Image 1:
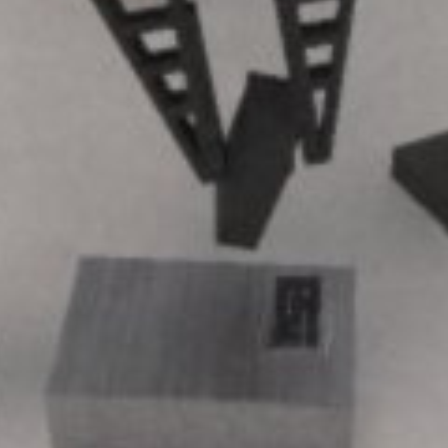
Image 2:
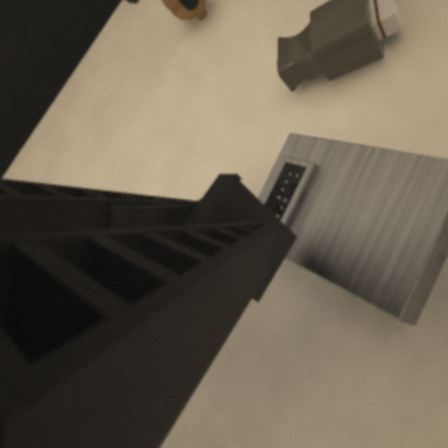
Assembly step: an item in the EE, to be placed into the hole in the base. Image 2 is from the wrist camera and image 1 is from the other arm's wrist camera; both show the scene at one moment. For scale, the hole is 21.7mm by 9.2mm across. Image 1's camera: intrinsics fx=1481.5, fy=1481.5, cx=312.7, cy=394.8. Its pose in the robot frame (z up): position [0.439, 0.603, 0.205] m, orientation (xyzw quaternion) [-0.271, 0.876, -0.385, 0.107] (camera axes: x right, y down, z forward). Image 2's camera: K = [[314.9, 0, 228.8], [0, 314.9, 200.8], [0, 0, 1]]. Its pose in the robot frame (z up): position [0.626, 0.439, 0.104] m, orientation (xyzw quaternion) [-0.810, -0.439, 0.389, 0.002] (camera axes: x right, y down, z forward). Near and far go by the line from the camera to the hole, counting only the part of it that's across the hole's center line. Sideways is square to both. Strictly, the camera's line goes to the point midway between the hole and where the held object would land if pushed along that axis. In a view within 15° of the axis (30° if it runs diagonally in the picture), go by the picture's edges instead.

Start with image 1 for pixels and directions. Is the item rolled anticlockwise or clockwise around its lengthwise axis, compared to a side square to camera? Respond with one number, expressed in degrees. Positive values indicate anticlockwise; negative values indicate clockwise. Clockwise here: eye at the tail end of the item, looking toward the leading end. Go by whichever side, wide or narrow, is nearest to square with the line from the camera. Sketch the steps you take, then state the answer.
Across its leading end, its midline runs from (214, 204) to (255, 211)
Square to the camera, that would run from (215, 199) to (254, 215)
So it's rolled about 17° anticlockwise
Answer: +17
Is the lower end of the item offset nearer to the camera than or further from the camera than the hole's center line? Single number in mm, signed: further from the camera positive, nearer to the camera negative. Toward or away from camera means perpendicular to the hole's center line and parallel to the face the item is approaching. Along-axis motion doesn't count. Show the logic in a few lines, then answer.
Image 1: leading end at (235, 207), hole at (296, 310)
Image 2: leading end at (269, 265), hole at (281, 193)
Let g be the gap along the axis, d the offset away from image 1's camera, and s the offset to the right in image 1
s ≈ -12.2 mm
In image 1 it looks 20.6 mm out along the axis: 0.77 g + 0.64 d + 0.02 s = 20.6
In image 2 it looks 18.7 mm across the axis (down is positive): 0.96 d + 0.28 s = 18.7
Solving: g = 7.9 mm, d = 23.0 mm
Answer: +23.0
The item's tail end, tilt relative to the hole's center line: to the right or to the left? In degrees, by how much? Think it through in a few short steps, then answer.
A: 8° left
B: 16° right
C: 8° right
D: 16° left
Leading end at (235, 207)
20 mm back along its center line: (261, 143)
If it were straight, that would be at (233, 122)
The difference has a component of 28.1 px to the right
At about 5.2 px/mm, that's 28.1 / 5.2 = 5.4 mm
Its tail end leans asin(5.4 / 20) = 16° that way, so its leading end points to the left
Answer: B
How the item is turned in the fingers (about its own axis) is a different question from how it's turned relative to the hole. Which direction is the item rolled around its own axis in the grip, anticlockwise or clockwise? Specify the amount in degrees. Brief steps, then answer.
Across its leading end, its midline runs from (214, 204) to (255, 211)
Square in the fingers, that would run from (214, 205) to (255, 209)
So it's rolled about 6° clockwise
Answer: 6° clockwise
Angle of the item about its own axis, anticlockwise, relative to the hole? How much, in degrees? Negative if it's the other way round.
+6
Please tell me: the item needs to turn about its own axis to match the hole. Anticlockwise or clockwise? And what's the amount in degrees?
6° clockwise
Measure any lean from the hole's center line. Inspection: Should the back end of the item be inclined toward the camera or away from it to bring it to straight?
The back end should be inclined 15° away from the camera.
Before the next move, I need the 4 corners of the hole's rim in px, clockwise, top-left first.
(276, 275), (322, 277), (317, 348), (269, 346)
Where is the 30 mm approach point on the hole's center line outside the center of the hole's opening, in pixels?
(298, 183)
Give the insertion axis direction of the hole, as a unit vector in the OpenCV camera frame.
[-0.02, 0.73, 0.68]
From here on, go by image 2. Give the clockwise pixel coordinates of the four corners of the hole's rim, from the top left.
(285, 161), (306, 167), (277, 226), (257, 217)
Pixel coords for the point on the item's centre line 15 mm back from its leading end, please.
(234, 236)
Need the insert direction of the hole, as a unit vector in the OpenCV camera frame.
[0.63, 0.35, 0.70]
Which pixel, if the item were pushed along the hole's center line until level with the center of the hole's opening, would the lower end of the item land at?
(283, 270)
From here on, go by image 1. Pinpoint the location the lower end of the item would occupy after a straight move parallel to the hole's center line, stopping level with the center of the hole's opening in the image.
(235, 239)
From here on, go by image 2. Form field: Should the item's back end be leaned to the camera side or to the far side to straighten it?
The back end should be leaned 18° to the camera side.
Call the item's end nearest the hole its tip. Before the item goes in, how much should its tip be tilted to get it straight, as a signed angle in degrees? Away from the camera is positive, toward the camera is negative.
+18°
